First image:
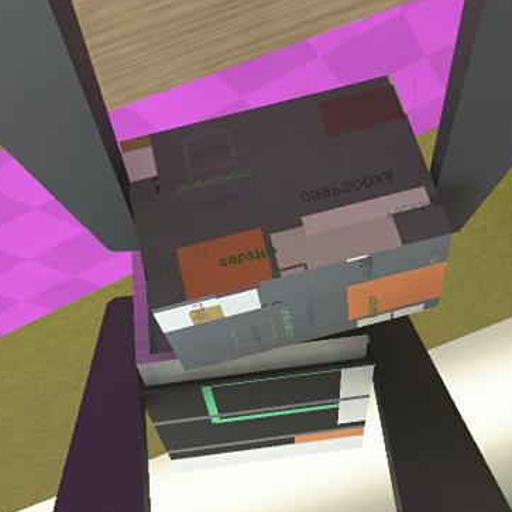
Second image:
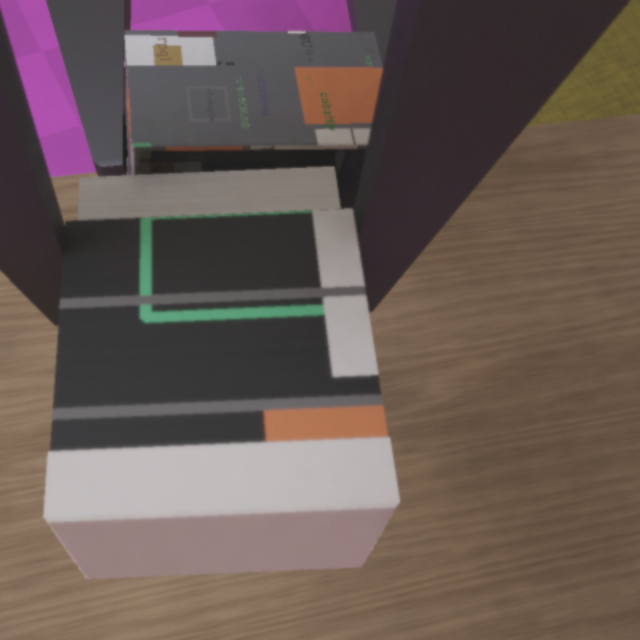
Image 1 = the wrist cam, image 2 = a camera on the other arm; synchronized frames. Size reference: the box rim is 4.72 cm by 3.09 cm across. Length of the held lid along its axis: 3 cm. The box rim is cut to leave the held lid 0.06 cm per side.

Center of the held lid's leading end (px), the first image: (291, 264)
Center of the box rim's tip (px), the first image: (245, 283)
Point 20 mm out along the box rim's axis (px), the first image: (237, 230)
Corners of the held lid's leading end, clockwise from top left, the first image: (156, 224), (386, 166), (437, 307), (186, 372)
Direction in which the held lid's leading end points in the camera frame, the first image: [0.07, 0.42, 0.90]
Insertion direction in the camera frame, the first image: [0.02, 0.48, 0.88]
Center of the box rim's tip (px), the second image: (209, 226)
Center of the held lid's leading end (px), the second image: (257, 203)
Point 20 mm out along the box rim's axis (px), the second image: (206, 152)
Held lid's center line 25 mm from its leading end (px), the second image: (243, 112)
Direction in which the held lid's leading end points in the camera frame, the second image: [0.10, 0.91, -0.41]
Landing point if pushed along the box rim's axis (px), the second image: (258, 224)
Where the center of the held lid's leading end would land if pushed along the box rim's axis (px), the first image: (292, 277)
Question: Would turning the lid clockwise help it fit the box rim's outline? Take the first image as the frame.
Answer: Yes.
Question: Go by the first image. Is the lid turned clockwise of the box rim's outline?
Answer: No.
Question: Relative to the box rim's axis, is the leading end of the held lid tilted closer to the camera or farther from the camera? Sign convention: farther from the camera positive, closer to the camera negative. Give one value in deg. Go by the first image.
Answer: 3.5
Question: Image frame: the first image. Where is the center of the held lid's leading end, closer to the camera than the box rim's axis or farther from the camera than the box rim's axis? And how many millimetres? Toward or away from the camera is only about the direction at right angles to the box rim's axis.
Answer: 0 mm
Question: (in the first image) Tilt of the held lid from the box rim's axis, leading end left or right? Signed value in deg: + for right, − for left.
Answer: 3.2
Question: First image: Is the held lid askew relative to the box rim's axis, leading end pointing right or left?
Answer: Right
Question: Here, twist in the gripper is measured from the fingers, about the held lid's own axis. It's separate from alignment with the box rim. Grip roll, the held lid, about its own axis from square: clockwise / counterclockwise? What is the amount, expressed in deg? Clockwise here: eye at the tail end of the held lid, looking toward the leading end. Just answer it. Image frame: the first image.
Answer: Counterclockwise, 10.9°
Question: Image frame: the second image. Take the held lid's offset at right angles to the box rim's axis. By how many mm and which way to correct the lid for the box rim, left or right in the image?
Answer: 10 mm left
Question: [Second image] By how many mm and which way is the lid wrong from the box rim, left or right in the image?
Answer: 10 mm right
